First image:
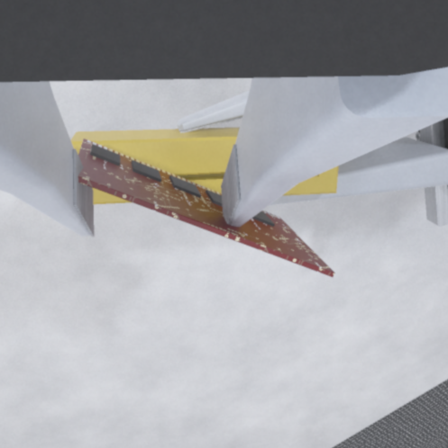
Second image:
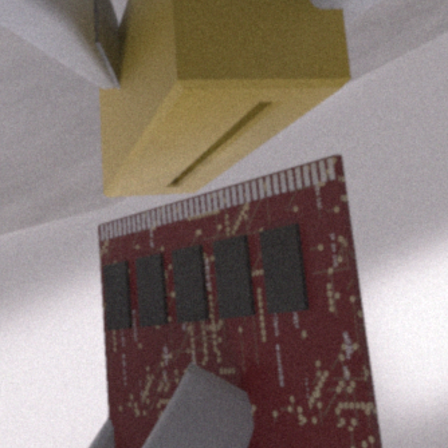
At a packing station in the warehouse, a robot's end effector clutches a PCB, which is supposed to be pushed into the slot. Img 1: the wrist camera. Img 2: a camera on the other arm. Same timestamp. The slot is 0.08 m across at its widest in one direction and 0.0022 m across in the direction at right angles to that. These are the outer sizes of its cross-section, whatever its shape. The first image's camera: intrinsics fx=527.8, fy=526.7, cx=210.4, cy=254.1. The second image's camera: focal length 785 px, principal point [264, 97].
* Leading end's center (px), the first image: [186, 181]
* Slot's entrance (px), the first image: [217, 176]
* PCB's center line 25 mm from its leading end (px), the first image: [196, 199]
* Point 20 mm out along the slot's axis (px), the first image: [227, 188]
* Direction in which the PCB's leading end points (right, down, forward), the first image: [-0.17, -0.36, 0.92]
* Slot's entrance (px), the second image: [209, 155]
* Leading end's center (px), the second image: [198, 195]
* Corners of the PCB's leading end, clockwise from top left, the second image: [101, 223], [327, 156], [334, 156], [107, 223]
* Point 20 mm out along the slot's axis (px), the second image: [217, 261]
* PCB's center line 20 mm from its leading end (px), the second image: [207, 296]
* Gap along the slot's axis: 6.0 mm
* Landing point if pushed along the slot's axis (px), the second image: [196, 166]
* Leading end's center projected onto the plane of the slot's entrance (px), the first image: [184, 178]
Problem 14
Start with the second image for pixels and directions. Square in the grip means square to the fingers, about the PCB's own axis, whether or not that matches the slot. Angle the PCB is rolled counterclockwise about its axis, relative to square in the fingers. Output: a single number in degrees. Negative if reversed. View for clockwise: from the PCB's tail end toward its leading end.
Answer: -25
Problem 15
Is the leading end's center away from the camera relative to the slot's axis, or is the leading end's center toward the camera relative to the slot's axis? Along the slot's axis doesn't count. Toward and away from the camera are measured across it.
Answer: Away
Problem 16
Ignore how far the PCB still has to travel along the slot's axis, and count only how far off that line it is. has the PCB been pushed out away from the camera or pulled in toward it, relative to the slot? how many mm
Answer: pushed out away from the camera, 12.4 mm
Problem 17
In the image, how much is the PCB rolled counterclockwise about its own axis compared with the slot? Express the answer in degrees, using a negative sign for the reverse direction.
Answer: -25
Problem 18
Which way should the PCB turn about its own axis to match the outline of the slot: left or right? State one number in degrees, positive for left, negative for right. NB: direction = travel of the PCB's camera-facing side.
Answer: 25
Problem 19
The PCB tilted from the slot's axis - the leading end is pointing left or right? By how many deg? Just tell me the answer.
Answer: 1° left
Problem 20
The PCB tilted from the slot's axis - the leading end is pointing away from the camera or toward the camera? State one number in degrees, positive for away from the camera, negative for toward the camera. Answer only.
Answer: 1
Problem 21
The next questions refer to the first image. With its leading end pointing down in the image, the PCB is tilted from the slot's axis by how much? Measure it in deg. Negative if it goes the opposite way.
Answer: -1
